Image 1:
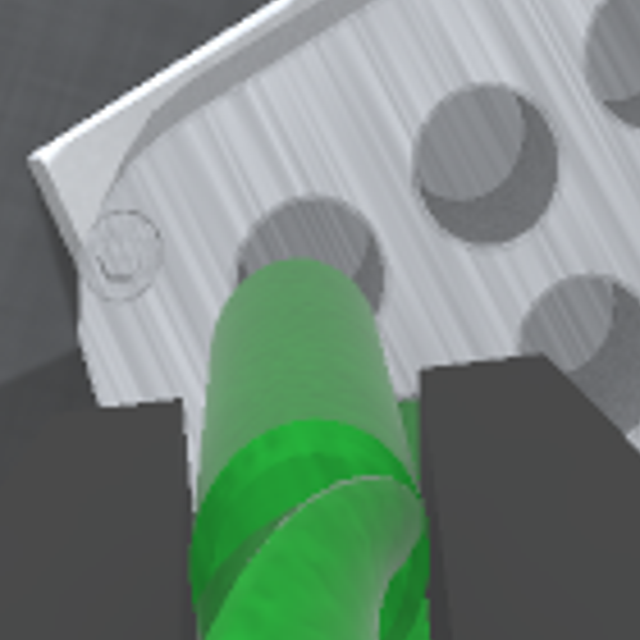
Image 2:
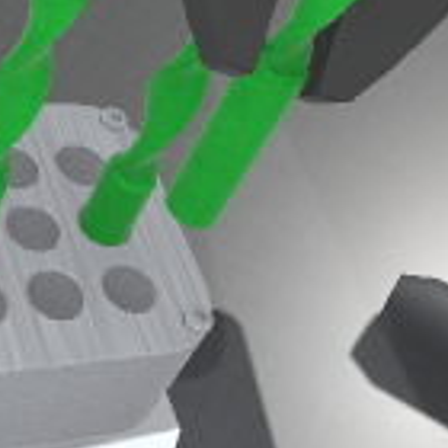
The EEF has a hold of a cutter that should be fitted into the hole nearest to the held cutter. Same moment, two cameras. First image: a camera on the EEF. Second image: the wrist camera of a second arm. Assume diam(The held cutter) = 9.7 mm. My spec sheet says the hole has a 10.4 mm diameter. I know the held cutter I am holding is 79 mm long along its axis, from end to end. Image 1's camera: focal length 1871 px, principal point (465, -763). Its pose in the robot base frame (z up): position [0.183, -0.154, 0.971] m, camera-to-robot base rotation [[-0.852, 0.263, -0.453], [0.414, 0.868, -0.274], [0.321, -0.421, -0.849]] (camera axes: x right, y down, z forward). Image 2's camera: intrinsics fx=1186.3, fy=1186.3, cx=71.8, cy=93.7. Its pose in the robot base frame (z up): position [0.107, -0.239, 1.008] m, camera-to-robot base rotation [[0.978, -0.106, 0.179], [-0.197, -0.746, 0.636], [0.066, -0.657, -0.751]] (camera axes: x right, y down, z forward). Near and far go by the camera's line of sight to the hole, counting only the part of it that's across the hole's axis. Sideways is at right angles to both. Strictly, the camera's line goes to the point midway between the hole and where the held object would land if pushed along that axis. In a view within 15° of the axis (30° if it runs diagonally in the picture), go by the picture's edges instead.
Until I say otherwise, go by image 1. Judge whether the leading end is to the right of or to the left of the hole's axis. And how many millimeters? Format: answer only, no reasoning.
1.6 mm left
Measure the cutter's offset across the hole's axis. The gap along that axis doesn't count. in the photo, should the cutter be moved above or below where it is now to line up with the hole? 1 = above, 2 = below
2
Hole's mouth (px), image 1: (310, 283)
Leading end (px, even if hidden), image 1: (294, 349)
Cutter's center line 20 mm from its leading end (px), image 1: (302, 450)
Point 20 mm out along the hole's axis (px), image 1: (319, 352)
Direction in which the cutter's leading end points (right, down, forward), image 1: [-0.10, 0.32, 0.94]
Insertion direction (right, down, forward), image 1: [-0.10, 0.32, 0.94]
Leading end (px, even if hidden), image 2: (189, 209)
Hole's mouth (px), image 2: (130, 287)
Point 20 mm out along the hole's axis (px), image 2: (170, 219)
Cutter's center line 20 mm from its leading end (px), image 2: (238, 129)
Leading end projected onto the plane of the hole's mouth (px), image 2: (137, 296)
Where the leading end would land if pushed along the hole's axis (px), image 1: (288, 262)
